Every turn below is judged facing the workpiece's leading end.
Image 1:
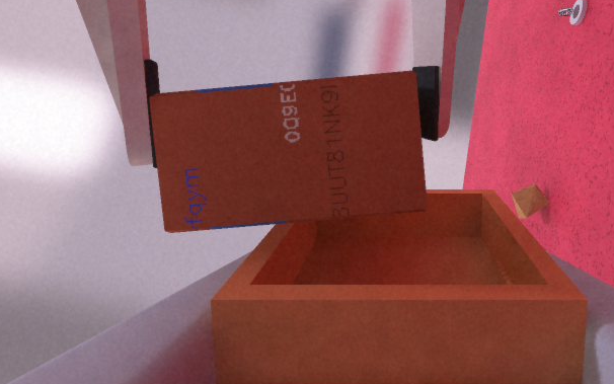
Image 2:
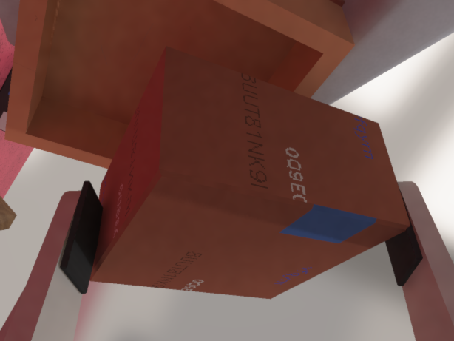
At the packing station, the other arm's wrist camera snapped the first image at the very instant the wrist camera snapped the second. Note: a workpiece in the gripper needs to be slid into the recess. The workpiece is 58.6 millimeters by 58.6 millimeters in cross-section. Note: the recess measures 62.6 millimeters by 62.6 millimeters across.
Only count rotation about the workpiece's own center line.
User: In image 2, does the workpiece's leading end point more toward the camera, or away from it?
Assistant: Away
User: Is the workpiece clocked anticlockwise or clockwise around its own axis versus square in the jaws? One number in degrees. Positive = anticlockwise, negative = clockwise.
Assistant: 29.5
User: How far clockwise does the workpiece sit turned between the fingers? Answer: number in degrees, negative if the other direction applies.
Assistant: -29.5
